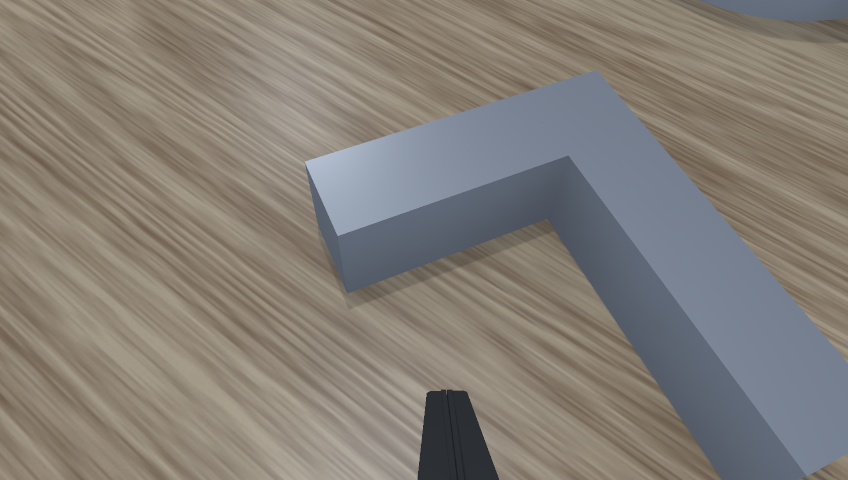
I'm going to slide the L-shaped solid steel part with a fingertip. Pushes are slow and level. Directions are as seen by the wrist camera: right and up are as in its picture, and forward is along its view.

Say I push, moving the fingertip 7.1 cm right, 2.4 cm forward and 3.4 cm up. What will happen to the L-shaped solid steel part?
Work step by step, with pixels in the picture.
The push goes from [446, 398] to [709, 248].
In the picture, it goes mostly right.
The center of mass is at [575, 236]. Projected to the push's height, it's at [583, 215].
The push's line passes below the center of mass.
Pushing right, below the center of mass, turns it counterclockwise.
Answer: It slides, and turns counterclockwise by about 20° (seen from above).
